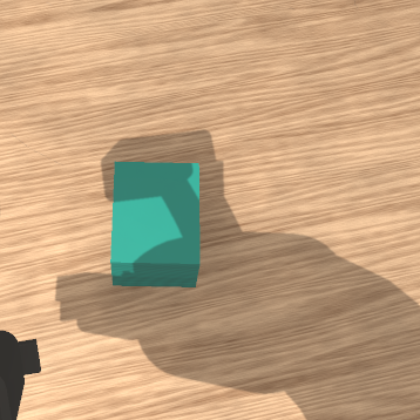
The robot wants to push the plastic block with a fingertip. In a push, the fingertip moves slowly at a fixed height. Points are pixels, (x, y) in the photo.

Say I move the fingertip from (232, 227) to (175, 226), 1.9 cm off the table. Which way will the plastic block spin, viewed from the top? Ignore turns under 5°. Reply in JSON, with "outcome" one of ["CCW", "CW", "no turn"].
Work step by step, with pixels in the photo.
In the photo, it goes mostly left.
The center of mass is at (155, 225).
The push's line passes through the center of mass.
Pushing left, through the center of mass, slides it with almost no turn.
Answer: {"outcome": "no turn"}
